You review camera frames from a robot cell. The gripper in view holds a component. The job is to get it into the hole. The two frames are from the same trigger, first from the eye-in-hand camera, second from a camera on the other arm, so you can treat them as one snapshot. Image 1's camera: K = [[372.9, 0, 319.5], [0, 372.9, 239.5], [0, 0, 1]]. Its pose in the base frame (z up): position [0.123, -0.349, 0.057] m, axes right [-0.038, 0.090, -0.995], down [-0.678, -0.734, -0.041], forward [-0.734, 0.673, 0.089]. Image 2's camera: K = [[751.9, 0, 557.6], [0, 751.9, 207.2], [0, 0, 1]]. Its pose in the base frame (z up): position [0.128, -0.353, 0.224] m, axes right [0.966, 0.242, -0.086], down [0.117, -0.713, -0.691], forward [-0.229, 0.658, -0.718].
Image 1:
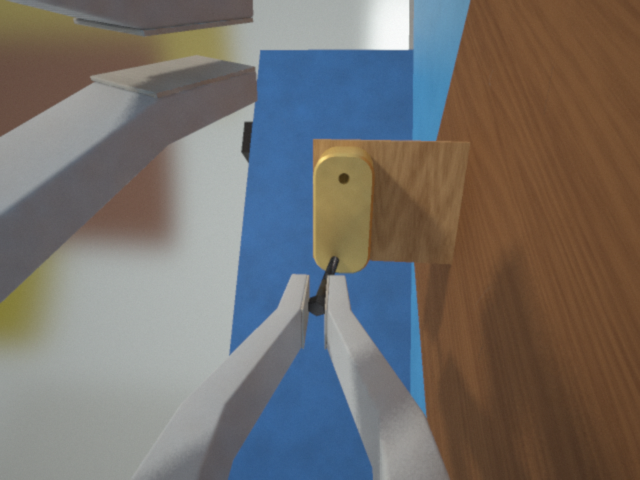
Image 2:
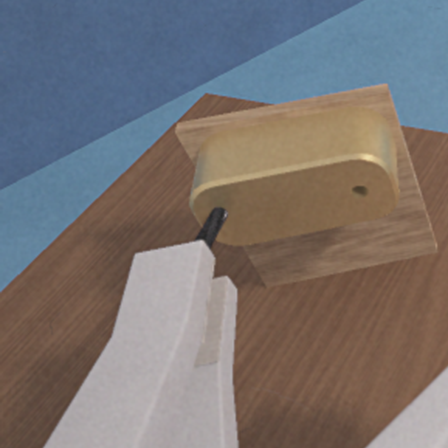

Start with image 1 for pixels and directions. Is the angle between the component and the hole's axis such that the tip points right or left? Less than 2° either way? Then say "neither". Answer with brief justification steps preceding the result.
Tip at (334, 259)
30 mm back along its center line: (320, 297)
If it were straight, that would be at (330, 288)
The difference has a component of 8.7 px left
At about 2.26 px/mm, that's 8.7 / 2.26 = 3.8 mm
Its rear end leans asin(3.8 / 30) = 7° that way, so its tip points right
=> right
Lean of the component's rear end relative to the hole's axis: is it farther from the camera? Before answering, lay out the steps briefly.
Tip at (334, 259)
30 mm back along its center line: (320, 297)
If it were straight, that would be at (330, 288)
The difference has a component of 10.9 px farther from the camera
At about 1.96 px/mm, that's 10.9 / 1.96 = 5.6 mm
Its rear end leans asin(5.6 / 30) = 11° that way, so its tip points closer to the camera
=> yes
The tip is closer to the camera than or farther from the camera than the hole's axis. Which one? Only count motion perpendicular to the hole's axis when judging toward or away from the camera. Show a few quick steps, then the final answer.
Image 1: tip at (334, 259), hole at (344, 178)
Image 2: tip at (220, 212), hole at (359, 191)
Let g be the gap along the axis, d the offset away from image 1's camera, and s the offset to the right in image 1
s ≈ 1.6 mm
In image 1 it looks 41.3 mm out along the axis: 0.22 g + 0.98 d - 0.02 s = 41.3
In image 2 it looks 5.8 mm out along the axis: 0.68 g + 0.1 d + 0.73 s = 5.8
Solving: g = 0.6 mm, d = 42.0 mm
=> farther
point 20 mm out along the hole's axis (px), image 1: (342, 189)
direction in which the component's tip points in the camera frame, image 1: [0.24, -0.51, 0.82]
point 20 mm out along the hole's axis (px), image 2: (360, 237)
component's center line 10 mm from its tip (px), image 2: (208, 233)
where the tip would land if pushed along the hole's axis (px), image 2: (220, 211)
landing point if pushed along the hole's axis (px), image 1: (334, 259)
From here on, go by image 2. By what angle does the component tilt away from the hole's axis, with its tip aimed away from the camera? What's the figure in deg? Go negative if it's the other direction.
4
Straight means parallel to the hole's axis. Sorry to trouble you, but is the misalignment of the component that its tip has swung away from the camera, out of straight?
Yes
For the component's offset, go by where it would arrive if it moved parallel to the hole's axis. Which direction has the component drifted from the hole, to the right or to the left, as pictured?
It has drifted to the left.
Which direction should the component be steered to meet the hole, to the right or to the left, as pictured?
It should be steered to the right.
